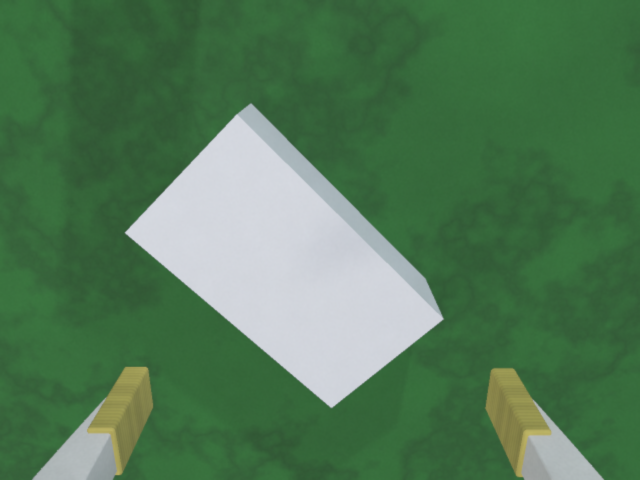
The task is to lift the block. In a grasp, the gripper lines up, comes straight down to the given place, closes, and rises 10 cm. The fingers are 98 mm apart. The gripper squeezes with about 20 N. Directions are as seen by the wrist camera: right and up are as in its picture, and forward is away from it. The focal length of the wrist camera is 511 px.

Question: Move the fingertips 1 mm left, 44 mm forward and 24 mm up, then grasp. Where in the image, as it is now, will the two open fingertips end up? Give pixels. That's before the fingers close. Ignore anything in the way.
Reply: (187, 291) and (447, 292)

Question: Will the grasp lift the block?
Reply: Yes

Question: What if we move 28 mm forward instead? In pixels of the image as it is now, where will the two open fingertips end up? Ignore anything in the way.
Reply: (178, 363) and (460, 365)

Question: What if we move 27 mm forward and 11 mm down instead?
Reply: (177, 396) and (461, 398)
